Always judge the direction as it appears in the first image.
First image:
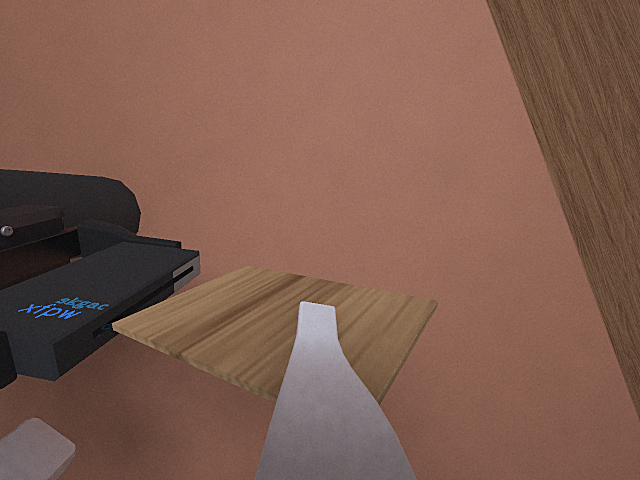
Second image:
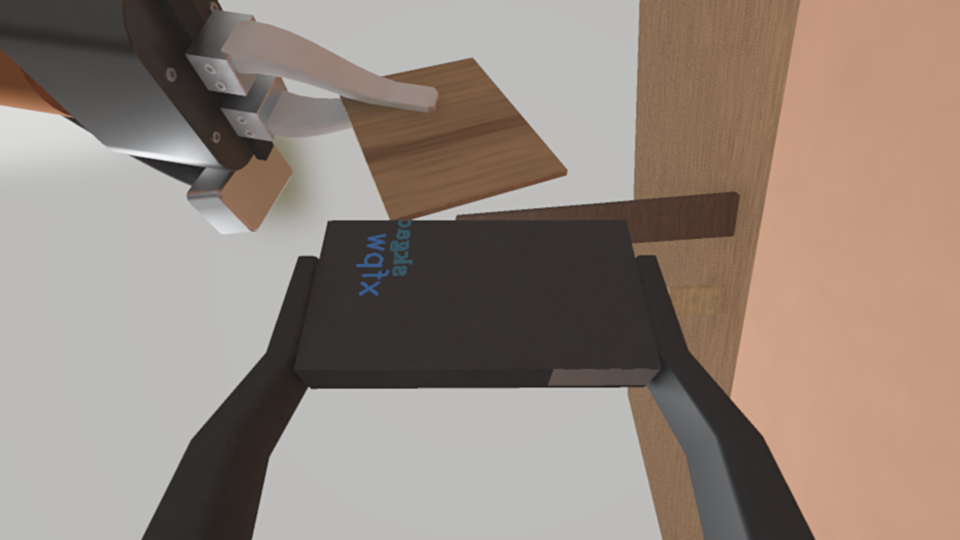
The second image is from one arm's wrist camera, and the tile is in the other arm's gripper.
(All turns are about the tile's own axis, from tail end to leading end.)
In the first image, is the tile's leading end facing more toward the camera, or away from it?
Away
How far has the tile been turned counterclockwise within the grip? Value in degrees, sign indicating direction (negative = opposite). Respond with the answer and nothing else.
3
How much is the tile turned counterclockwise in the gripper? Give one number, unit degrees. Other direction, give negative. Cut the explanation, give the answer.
3
